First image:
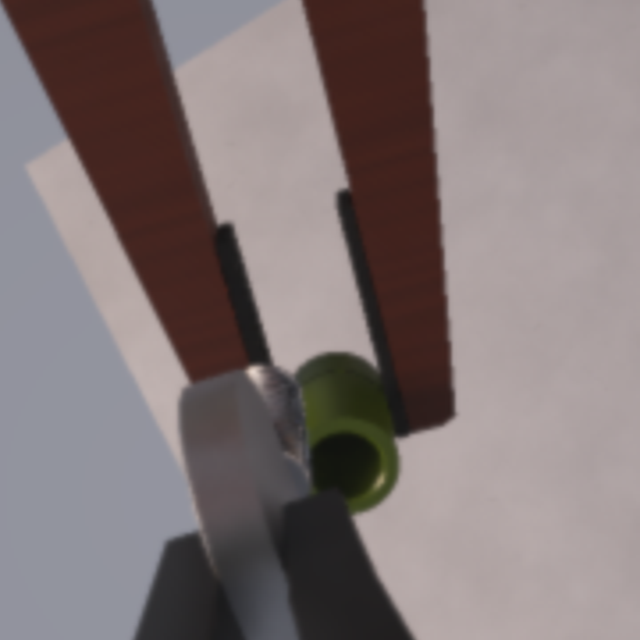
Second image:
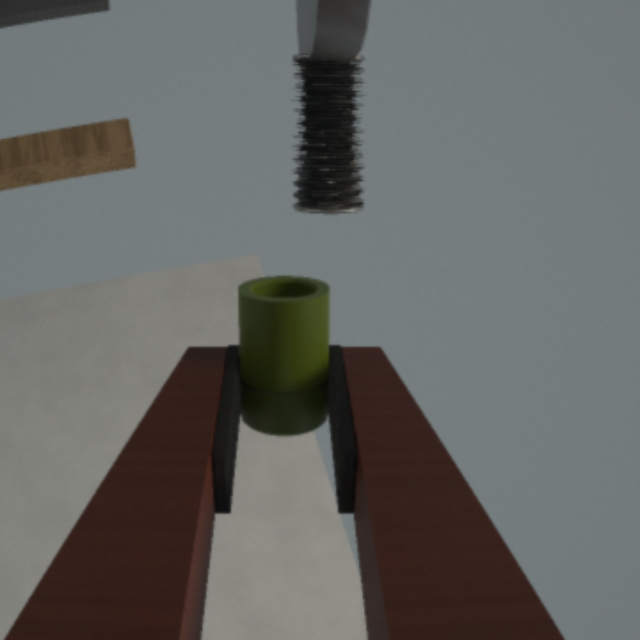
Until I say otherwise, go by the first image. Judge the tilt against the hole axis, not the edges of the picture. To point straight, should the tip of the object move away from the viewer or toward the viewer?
away
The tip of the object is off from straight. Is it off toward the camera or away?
toward
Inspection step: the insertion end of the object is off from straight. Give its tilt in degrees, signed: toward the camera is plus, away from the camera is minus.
3°
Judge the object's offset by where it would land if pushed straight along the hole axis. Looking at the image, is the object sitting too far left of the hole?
Yes
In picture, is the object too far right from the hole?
No
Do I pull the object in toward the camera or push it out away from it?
Push it out away from the camera, 19.4 mm.
